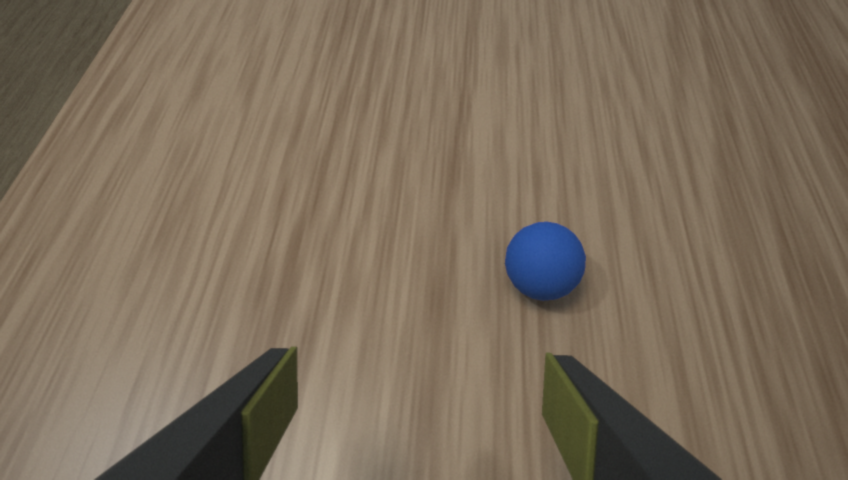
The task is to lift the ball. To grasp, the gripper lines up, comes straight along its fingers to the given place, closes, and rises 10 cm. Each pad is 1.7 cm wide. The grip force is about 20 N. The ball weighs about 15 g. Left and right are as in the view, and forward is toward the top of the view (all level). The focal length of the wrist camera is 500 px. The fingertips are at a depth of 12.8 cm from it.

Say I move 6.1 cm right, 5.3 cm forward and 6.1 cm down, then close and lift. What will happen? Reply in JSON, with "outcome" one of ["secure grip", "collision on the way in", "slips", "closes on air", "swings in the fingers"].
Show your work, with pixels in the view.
Open fingertips: (489, 293) and (640, 297)
Their height above the table: 2.8 cm
Way in: clear.
Between the pads: nothing. They close 0.4 cm short of it.
Answer: {"outcome": "closes on air"}

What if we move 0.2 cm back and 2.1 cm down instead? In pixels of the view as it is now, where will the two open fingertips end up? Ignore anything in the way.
(310, 406) and (526, 412)

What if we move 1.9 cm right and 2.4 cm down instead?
(376, 401) and (588, 406)
